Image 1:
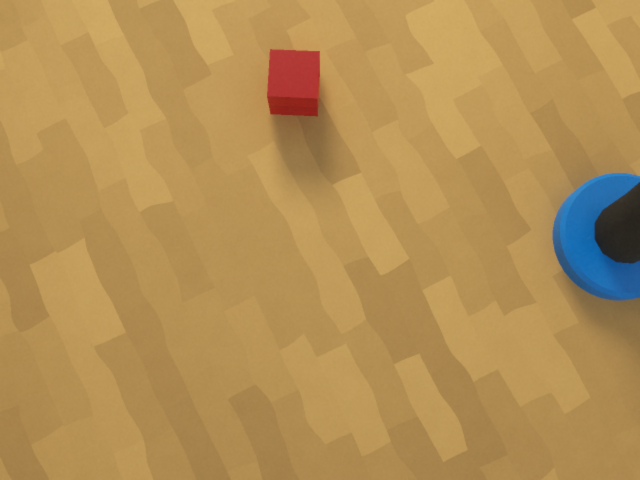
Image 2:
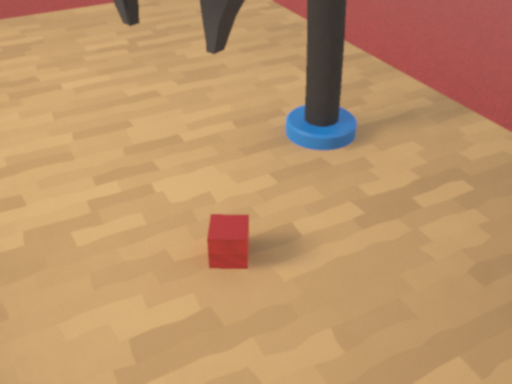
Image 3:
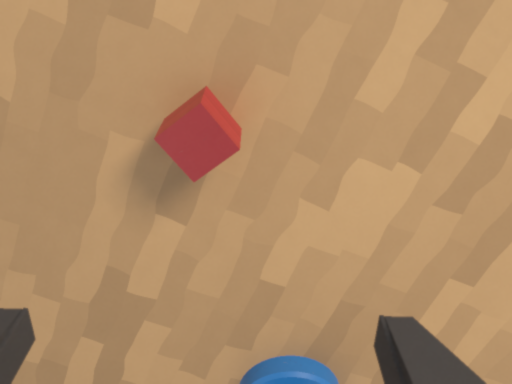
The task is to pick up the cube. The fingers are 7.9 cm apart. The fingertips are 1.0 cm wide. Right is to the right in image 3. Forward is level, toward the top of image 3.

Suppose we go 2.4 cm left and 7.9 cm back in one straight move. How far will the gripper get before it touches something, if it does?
All the way
